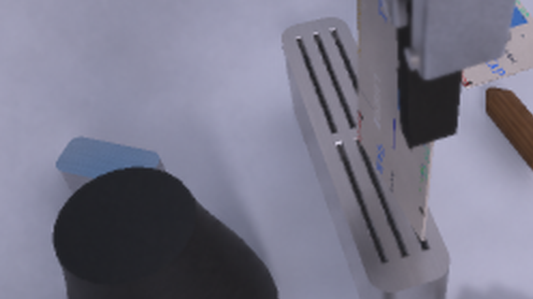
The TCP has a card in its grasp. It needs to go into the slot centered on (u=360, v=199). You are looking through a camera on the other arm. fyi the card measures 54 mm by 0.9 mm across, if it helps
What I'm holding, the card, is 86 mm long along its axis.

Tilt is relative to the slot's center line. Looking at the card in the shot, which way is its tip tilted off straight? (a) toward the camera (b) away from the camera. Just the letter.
a
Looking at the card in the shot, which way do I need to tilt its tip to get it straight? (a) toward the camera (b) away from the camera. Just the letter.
b
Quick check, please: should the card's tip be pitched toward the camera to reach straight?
No
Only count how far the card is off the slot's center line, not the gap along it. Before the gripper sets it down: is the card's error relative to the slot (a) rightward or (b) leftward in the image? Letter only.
a
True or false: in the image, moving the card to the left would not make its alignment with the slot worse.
True
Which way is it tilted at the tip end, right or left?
left
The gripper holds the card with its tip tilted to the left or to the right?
The tip is tilted to the left.
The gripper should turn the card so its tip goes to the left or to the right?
So the tip goes to the right.
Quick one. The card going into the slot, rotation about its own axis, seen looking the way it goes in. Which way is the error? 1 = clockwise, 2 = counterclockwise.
2
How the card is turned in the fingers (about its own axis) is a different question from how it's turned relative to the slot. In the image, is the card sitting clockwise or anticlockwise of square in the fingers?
anticlockwise
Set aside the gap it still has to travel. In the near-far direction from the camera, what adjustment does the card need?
Move it nearer the camera.
